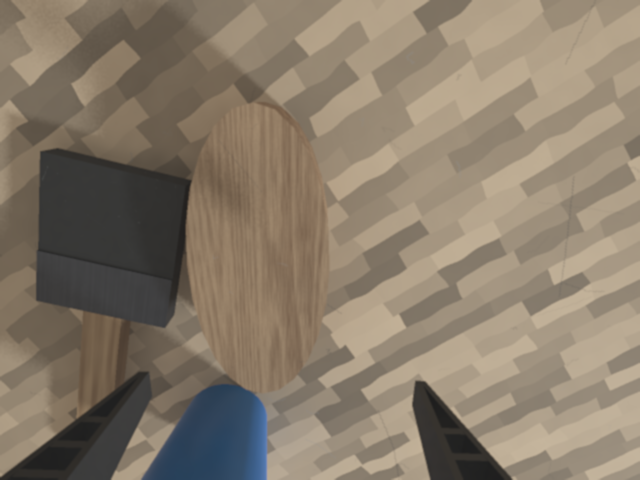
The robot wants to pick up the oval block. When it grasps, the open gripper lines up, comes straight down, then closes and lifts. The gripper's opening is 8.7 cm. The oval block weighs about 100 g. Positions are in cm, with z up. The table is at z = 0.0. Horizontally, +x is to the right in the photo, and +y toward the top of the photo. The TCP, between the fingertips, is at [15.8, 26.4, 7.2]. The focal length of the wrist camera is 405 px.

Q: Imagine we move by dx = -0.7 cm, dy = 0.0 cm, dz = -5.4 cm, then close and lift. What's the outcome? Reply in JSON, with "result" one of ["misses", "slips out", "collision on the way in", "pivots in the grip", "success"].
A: {"result": "success"}
